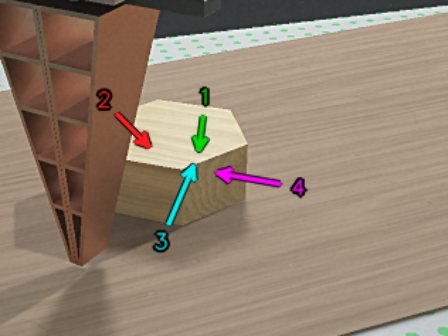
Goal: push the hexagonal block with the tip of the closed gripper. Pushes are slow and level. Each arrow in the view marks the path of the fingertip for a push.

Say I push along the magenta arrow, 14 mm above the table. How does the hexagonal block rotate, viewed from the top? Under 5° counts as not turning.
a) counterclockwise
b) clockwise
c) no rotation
c
